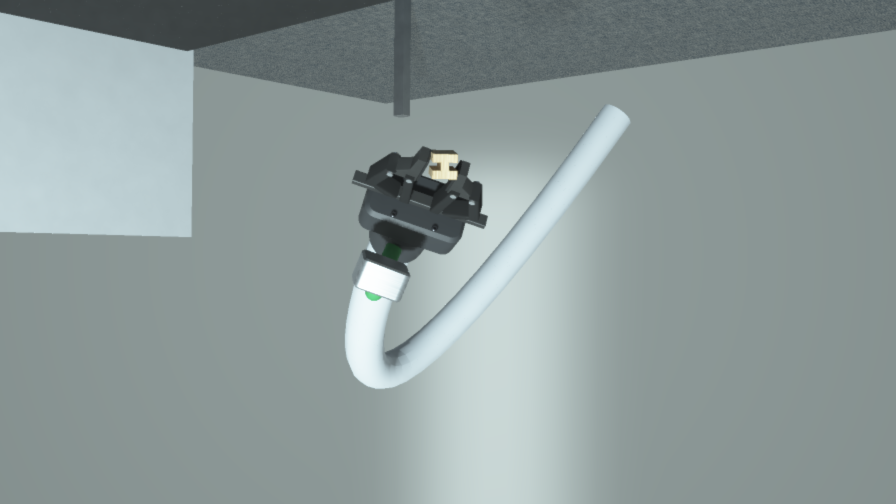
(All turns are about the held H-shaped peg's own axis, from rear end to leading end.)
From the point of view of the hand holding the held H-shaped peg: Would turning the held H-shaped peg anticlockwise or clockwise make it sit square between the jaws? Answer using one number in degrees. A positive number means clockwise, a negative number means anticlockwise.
-18
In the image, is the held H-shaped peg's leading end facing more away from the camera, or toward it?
toward
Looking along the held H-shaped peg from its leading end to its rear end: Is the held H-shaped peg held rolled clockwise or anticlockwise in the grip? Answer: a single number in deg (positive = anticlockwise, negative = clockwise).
+18
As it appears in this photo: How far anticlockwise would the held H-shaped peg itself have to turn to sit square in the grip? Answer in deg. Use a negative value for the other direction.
-18
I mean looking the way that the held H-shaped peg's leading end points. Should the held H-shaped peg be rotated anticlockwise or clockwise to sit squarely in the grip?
anticlockwise
